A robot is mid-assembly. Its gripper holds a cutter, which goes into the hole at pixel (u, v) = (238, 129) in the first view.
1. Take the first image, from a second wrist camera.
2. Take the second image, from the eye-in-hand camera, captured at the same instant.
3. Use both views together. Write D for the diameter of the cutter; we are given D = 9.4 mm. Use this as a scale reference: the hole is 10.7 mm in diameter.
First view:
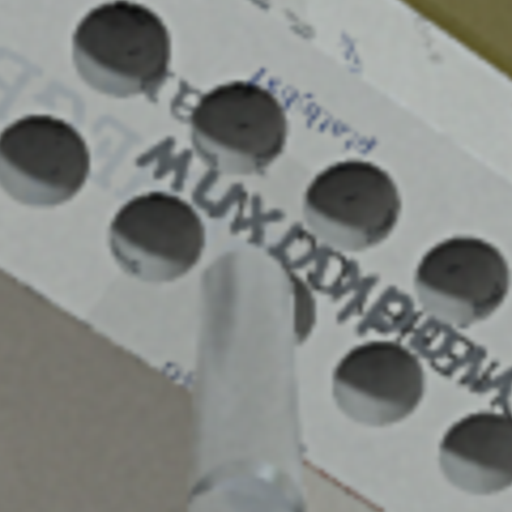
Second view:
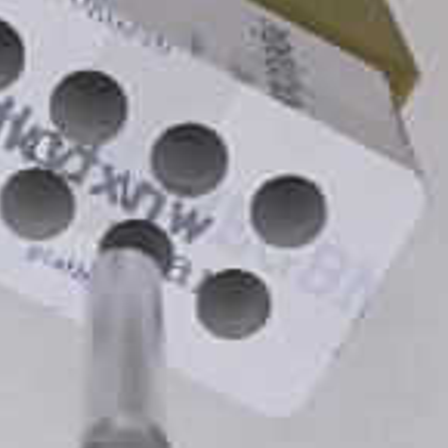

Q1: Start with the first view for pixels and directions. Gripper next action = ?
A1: Move the cutter 1.0 mm right and 7.0 mm toward the camera. Then slide it straight in.
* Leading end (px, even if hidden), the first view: (245, 290)
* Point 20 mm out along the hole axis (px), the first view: (245, 191)
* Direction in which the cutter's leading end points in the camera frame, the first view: [0.01, -0.40, 0.92]
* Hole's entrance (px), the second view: (136, 255)
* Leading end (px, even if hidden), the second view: (123, 281)
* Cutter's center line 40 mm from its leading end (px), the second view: (123, 420)
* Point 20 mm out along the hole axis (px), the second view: (131, 307)
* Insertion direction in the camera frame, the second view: [0.05, -0.39, 0.92]
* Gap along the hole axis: 29.2 mm
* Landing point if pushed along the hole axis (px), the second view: (131, 206)
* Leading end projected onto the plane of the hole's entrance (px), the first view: (235, 190)
